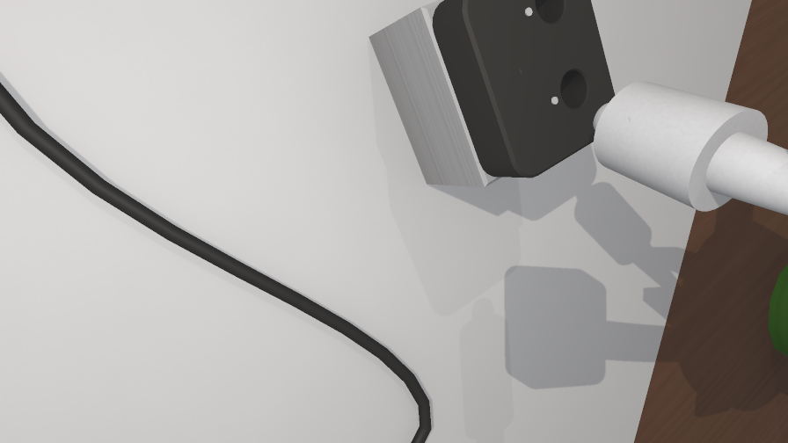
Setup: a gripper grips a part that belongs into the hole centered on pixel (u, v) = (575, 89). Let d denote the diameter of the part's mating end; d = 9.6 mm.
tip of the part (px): x=605, y=118
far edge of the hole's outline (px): x=588, y=87
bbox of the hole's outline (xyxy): [561, 70, 588, 107]
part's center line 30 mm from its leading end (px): x=720, y=159
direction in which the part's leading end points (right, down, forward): [-0.42, -0.44, 0.79]

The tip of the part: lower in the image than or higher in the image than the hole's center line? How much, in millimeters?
lower, 8.3 mm

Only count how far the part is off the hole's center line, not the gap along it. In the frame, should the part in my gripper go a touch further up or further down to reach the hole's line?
up

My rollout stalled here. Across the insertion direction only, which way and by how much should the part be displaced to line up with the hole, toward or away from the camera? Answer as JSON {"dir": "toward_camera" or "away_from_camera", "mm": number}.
{"dir": "away_from_camera", "mm": 2.4}

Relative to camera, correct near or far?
Far

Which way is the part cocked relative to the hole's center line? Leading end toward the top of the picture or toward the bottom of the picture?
up

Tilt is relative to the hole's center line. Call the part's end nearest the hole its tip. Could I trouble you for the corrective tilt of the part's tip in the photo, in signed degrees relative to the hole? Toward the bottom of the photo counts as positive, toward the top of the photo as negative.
+20°
